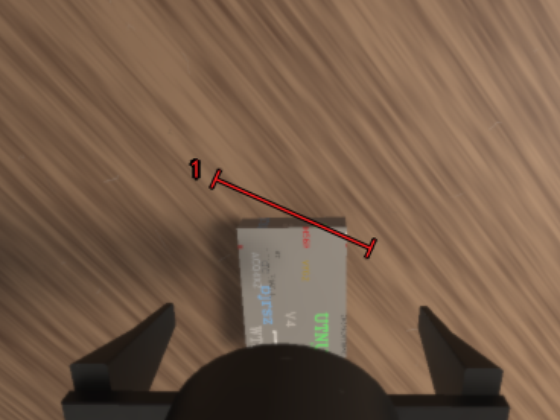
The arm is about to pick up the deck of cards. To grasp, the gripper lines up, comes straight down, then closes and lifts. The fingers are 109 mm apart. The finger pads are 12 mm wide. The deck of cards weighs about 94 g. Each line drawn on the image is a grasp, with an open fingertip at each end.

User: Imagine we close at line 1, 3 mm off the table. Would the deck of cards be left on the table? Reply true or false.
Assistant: true
